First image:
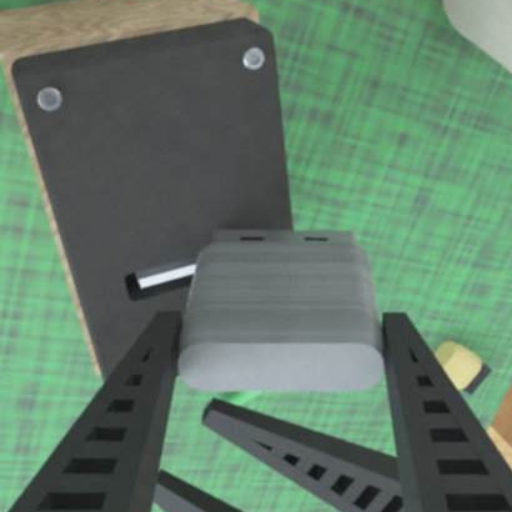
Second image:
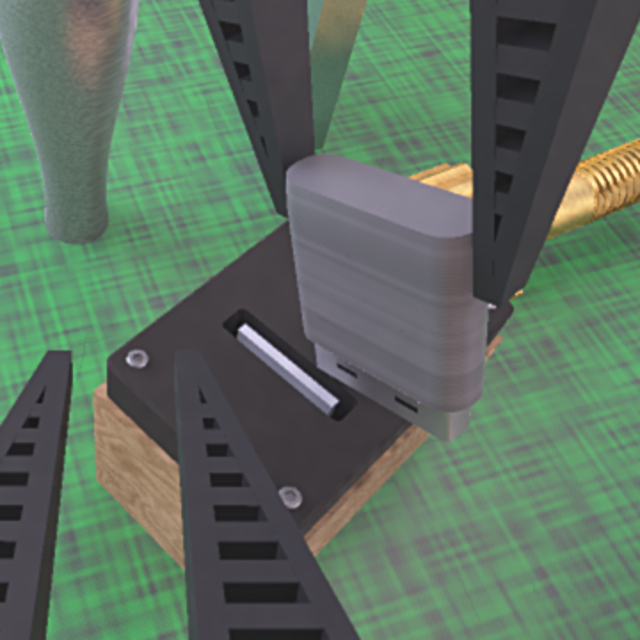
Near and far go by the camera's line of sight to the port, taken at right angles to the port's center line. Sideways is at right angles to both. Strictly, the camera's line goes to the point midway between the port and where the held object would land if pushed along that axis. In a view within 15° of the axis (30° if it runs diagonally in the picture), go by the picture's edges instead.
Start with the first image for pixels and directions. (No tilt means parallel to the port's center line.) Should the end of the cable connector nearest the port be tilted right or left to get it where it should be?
left
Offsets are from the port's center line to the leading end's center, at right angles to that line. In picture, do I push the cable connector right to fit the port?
No
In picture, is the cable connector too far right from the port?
Yes
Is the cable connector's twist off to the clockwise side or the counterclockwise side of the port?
clockwise
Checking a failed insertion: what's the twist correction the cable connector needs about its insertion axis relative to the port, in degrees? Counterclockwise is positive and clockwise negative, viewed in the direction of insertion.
5°
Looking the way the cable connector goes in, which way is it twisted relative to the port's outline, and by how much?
Clockwise, 5°
